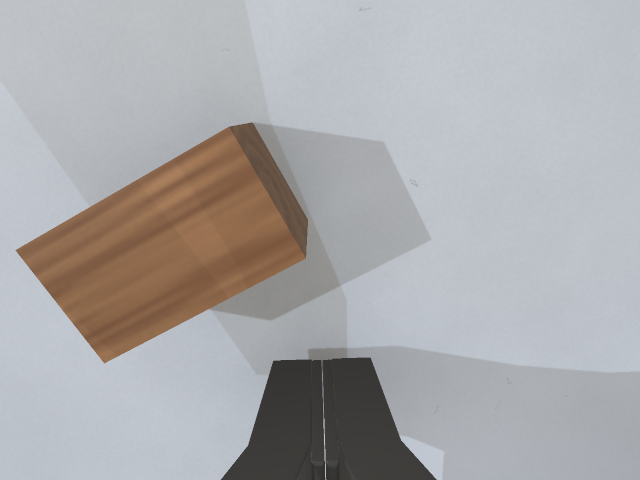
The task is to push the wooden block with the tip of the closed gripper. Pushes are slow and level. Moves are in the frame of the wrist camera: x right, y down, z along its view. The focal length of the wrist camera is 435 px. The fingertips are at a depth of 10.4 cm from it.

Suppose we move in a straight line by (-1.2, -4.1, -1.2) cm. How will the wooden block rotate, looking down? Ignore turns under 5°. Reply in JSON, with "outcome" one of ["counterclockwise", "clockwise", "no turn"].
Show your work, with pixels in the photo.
The push goes from (323, 396) to (264, 222).
In the photo, it goes mostly up.
The center of mass is at (184, 232). Projected to the push's height, it's at (192, 225).
The push's line passes right of the center of mass.
Pushing up, right of the center of mass, turns it counterclockwise.
Answer: {"outcome": "counterclockwise"}
